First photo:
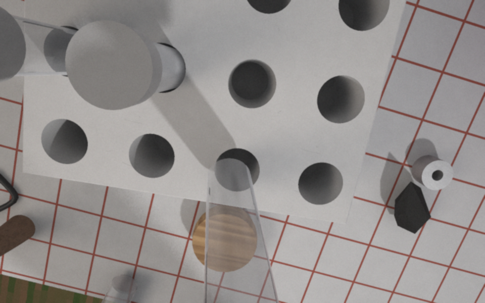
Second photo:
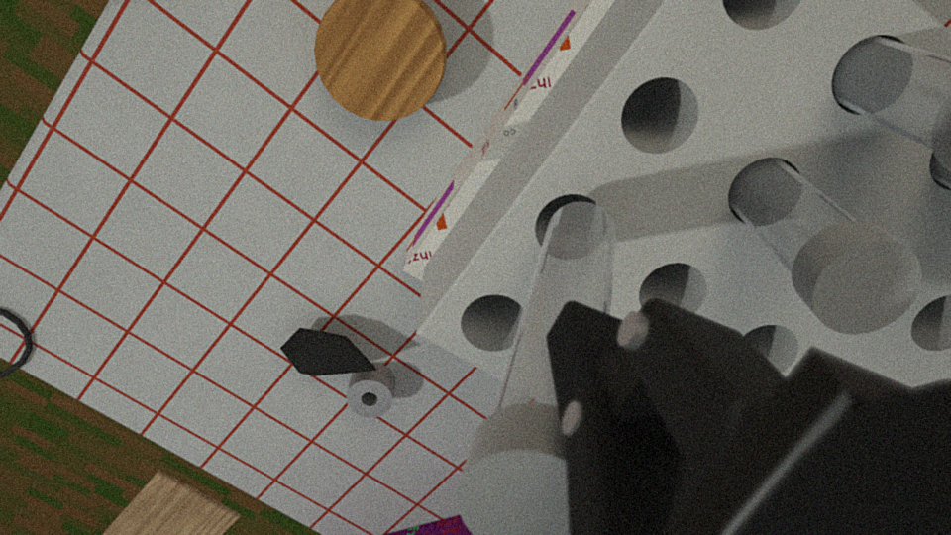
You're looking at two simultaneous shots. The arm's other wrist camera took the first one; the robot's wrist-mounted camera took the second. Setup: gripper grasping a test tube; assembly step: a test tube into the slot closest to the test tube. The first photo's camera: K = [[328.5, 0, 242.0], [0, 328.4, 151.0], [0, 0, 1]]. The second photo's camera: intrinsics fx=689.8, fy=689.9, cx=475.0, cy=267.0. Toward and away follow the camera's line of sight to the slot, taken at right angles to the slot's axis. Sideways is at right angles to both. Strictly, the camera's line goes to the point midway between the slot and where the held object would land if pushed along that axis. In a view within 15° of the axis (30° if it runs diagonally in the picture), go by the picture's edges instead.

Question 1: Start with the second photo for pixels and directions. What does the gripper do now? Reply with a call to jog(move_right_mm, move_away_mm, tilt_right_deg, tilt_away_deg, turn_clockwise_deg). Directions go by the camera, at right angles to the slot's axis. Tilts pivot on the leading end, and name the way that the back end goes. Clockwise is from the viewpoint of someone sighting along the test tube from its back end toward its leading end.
jog(-2.4, 2.3, 12, 5, 0)
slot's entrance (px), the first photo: (237, 170)
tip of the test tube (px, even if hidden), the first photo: (228, 176)
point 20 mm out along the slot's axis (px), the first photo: (236, 185)
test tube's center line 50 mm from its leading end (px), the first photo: (237, 264)
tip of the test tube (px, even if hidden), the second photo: (581, 232)
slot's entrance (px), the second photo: (570, 227)
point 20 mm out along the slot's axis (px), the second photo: (581, 259)
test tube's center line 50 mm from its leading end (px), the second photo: (563, 330)
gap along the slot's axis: 9.8 mm
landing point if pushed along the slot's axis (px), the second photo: (576, 217)
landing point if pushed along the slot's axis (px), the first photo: (229, 170)
